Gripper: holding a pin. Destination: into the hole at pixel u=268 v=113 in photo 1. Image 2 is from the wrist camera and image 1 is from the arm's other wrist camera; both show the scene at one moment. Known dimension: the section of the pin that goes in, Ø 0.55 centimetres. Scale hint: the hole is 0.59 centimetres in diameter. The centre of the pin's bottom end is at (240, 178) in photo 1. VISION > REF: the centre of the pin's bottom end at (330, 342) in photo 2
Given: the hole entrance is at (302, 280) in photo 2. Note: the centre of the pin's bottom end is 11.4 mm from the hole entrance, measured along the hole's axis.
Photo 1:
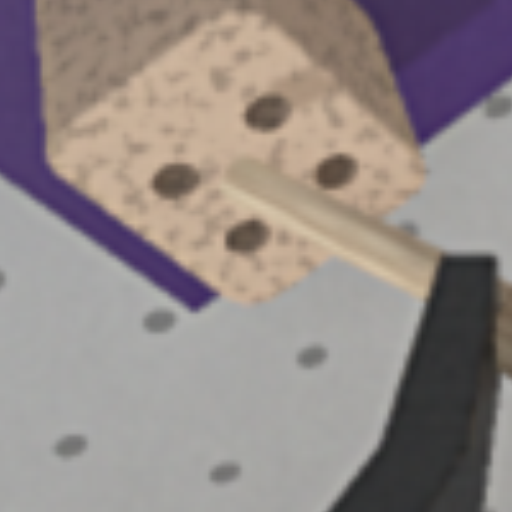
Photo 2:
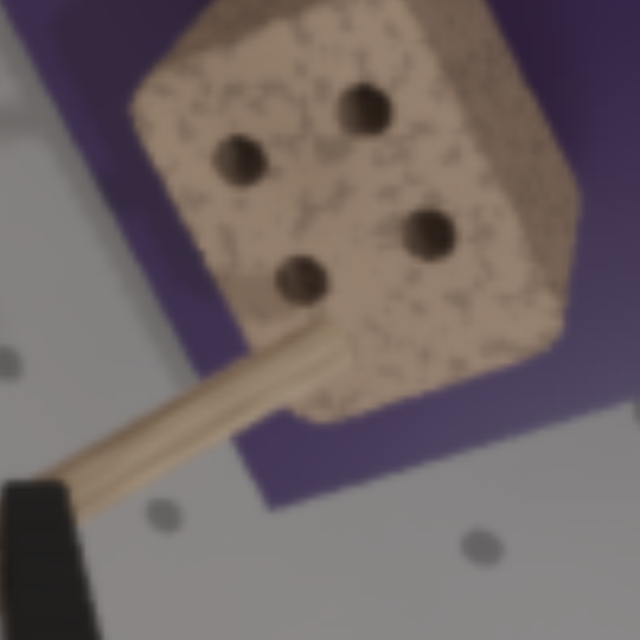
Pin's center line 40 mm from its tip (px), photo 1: (488, 302)
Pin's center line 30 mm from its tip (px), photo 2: (102, 474)
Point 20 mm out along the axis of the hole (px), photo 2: (262, 365)
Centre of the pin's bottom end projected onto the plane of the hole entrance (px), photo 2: (349, 295)
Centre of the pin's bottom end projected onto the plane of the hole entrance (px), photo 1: (226, 118)

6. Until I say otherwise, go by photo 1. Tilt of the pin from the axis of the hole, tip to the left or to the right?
Left

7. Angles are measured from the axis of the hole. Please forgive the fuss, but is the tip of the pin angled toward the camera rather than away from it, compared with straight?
No

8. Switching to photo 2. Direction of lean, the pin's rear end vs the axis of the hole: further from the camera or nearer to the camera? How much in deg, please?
Further, 19°

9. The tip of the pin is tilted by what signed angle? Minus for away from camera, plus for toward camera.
+19°
